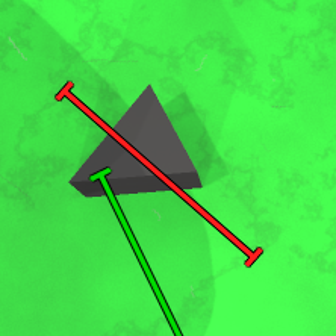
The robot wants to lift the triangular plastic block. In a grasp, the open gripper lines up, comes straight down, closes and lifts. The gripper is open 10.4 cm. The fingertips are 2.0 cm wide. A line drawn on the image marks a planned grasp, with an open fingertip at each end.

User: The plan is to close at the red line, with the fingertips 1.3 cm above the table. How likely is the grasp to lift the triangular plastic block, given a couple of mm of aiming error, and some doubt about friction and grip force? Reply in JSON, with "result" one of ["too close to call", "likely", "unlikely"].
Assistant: {"result": "likely"}
